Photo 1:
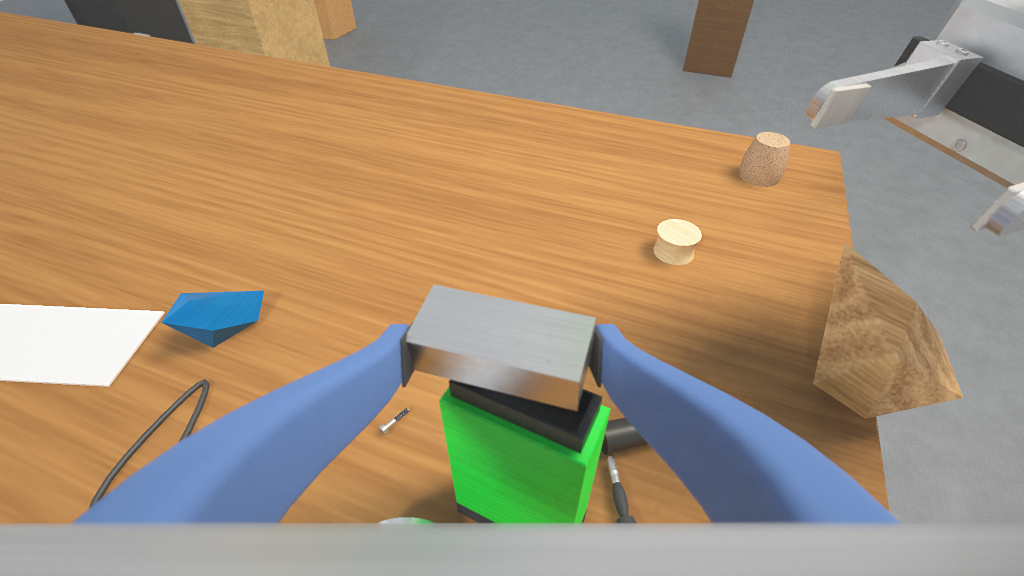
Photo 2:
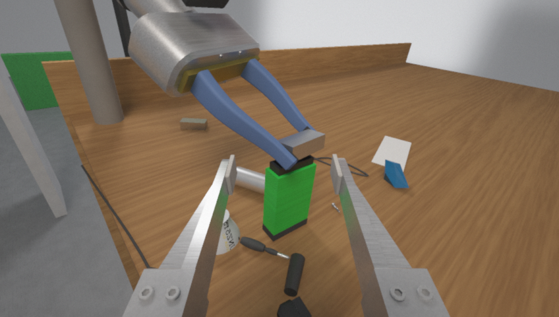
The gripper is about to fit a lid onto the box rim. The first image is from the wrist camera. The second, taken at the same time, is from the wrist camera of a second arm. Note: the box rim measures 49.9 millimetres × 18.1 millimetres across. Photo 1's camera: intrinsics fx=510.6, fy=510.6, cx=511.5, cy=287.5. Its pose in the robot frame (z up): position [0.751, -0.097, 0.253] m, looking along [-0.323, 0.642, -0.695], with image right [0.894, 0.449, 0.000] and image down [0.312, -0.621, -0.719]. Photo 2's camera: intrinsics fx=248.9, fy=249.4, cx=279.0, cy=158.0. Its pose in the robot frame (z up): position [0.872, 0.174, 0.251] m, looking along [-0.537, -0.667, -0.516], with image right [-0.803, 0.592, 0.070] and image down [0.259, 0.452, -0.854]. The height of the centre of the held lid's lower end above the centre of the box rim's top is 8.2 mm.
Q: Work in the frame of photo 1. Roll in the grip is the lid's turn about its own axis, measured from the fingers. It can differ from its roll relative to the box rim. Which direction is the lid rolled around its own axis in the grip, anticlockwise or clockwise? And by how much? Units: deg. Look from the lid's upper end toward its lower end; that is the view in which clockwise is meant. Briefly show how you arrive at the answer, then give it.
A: Across its lower end, its midline runs from (428, 342) to (585, 378)
Square in the fingers, that would run from (422, 362) to (586, 357)
So it's rolled about 17° clockwise
Final answer: Clockwise, 17 degrees
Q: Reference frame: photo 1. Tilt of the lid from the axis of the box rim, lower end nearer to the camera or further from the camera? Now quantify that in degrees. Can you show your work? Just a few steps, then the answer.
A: If it were straight, the lid would be seen about 38° from end-on
It's seen about 33° from end-on
Its upper end leans 38 - 33 = 5° nearer to the camera, so its lower end points further from the camera
Final answer: Further, 5 degrees
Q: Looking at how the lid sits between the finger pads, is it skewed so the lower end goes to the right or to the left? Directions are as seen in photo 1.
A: Right
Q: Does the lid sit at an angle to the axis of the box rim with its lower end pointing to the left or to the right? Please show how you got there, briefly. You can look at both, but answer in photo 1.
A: Lower end at (504, 359)
10 mm back along its center line: (501, 343)
If it were straight, that would be at (503, 340)
The difference has a component of 1.8 px to the left
At about 3.07 px/mm, that's 1.8 / 3.07 = 0.6 mm
Its upper end leans asin(0.6 / 10) = 3° that way, so its lower end points to the right
Final answer: Right
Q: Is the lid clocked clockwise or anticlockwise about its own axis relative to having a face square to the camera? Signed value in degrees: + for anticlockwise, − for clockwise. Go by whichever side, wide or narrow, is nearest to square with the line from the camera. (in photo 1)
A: -24
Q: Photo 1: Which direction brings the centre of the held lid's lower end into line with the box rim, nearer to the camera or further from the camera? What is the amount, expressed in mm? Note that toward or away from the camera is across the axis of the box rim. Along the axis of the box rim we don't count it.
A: Nearer, 6.0 mm
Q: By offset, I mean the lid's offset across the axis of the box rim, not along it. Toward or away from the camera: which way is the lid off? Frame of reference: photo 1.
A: Away from the camera
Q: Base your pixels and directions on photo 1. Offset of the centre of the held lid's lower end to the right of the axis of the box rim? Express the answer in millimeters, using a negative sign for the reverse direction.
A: -7.1
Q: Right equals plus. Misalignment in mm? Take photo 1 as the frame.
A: -7.1 mm
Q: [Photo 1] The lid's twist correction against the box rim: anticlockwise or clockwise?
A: The twist correction is clockwise.
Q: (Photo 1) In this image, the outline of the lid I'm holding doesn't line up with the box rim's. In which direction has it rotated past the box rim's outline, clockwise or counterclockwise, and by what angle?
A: Counterclockwise, 9°.
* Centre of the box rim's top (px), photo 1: (524, 388)
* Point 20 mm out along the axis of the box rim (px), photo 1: (525, 352)
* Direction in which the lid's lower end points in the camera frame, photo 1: [0.06, 0.66, 0.75]
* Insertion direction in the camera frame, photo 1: [0.00, 0.72, 0.70]
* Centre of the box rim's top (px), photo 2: (292, 159)
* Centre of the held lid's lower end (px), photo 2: (300, 151)
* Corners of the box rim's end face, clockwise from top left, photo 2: (269, 161), (303, 150), (314, 157), (279, 169)
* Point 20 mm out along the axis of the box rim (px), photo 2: (294, 143)
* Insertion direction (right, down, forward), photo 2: [-0.07, 0.85, 0.52]
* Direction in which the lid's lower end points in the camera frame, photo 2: [-0.02, 0.90, 0.44]
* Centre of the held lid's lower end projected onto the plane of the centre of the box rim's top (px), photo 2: (299, 158)
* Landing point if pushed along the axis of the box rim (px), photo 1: (504, 374)
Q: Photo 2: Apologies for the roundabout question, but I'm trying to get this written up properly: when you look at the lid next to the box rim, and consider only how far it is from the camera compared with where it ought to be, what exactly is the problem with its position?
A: It's too far from the camera
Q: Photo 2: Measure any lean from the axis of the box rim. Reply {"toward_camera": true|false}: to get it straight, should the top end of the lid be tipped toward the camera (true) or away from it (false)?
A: {"toward_camera": true}
